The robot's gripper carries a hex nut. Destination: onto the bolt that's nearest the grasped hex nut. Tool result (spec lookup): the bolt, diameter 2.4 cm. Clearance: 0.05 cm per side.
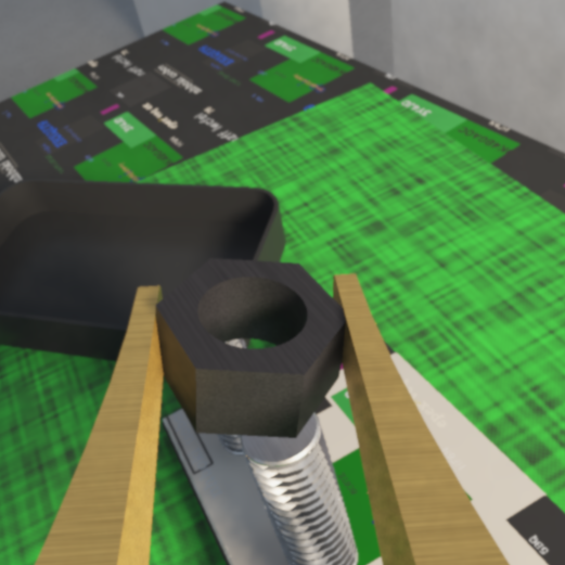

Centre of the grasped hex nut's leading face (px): (248, 373)
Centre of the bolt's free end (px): (278, 429)
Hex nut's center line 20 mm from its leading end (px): (252, 311)
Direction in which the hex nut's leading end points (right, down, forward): [-0.05, 0.80, 0.59]
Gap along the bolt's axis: 31.6 mm
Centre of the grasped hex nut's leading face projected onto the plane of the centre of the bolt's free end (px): (277, 453)
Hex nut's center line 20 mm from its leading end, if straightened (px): (227, 312)

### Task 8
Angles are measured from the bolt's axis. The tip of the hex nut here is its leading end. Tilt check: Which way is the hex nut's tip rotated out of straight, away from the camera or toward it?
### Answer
The tip is rotated 5.2° away from the camera.

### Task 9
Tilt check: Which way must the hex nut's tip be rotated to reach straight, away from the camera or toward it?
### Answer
The tip must be rotated 5.2° toward the camera.

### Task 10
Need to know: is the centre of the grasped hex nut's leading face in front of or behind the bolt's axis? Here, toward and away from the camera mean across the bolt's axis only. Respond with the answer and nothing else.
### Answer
In front

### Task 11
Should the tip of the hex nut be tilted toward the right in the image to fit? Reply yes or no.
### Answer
yes
